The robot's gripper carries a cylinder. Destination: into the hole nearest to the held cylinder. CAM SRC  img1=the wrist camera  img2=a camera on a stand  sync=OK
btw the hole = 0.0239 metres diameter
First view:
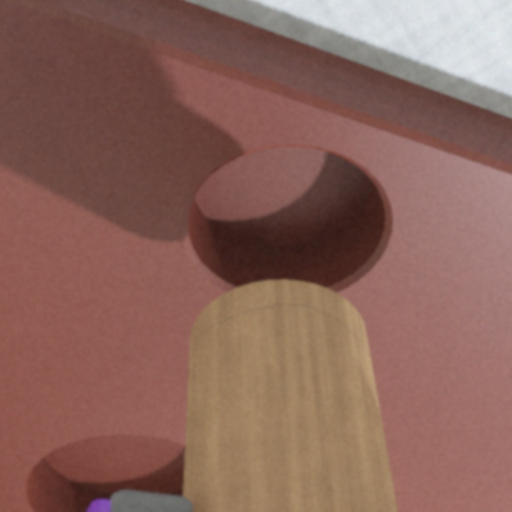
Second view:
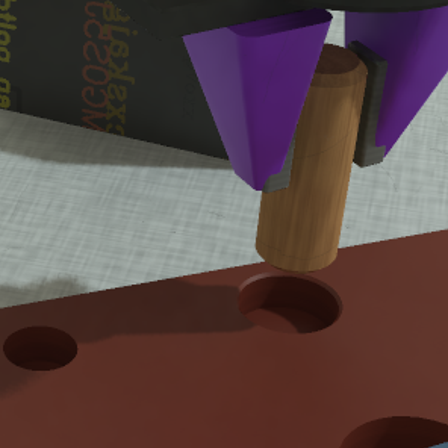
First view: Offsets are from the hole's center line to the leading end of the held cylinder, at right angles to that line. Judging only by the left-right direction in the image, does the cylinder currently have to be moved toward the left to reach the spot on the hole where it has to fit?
No
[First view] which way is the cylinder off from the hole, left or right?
left
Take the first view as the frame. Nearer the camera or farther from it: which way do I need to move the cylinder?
Nearer the camera.
